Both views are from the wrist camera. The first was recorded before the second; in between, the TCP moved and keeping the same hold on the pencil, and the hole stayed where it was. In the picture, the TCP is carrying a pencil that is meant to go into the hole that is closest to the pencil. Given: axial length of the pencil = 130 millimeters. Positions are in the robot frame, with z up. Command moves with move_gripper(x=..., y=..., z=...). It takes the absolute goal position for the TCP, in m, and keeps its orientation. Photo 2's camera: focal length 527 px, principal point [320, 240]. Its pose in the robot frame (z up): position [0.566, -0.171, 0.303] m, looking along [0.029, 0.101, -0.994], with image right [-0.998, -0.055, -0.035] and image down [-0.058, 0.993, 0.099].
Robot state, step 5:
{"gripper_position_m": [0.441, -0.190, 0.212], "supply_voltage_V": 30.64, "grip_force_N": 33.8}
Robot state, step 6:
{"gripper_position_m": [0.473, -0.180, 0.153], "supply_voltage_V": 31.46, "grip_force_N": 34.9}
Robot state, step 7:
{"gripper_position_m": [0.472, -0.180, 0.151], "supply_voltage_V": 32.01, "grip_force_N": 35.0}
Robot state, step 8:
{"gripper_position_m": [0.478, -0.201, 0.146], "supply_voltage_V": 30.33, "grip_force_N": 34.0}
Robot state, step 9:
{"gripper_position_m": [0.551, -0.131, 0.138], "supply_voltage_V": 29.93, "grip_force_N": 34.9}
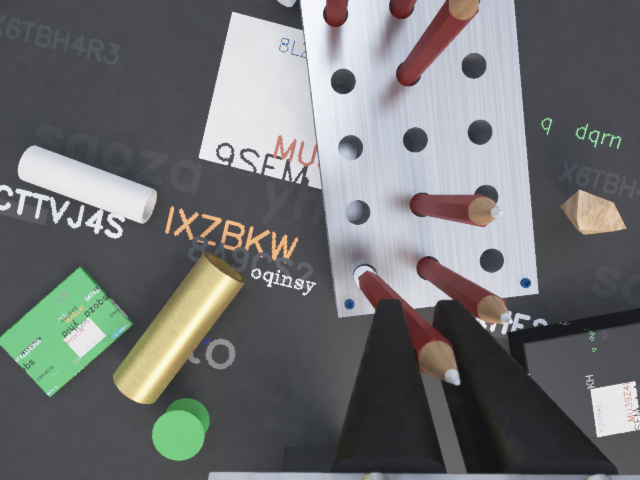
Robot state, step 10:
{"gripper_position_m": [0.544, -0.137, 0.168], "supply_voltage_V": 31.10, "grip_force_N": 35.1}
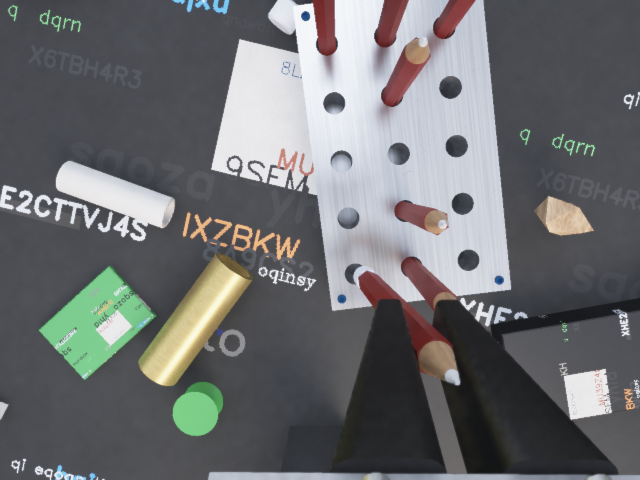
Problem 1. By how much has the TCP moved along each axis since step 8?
[0.066, 0.064, 0.022]

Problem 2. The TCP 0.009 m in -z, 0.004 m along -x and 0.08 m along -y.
move_gripper(x=0.540, y=-0.217, z=0.159)

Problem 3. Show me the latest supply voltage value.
31.10 V
